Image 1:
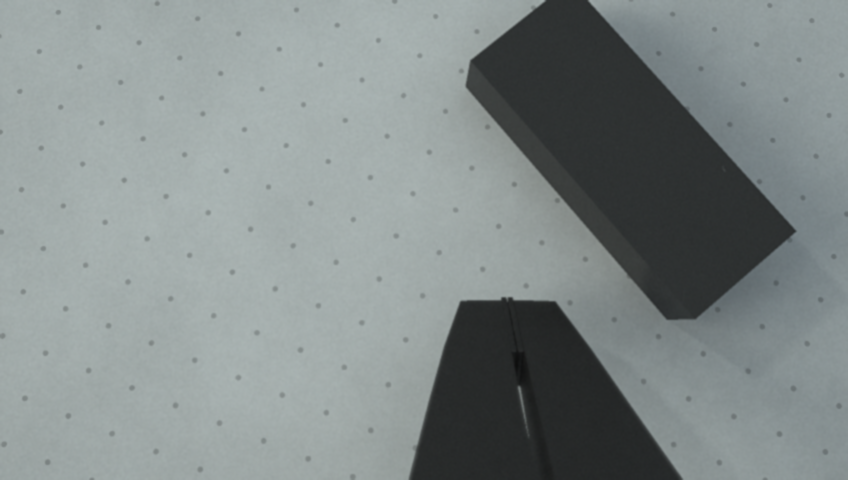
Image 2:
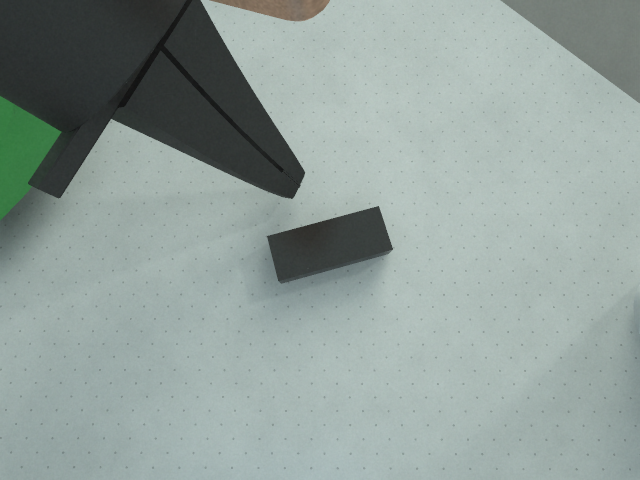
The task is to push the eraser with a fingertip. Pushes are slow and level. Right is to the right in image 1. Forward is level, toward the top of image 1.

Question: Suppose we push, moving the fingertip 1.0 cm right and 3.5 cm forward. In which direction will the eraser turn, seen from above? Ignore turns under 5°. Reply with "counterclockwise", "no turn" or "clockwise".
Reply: clockwise

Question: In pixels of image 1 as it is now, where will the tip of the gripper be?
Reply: (559, 117)

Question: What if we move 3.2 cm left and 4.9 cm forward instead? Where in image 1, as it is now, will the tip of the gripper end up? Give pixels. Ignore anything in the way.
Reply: (324, 46)

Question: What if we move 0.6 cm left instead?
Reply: (469, 314)
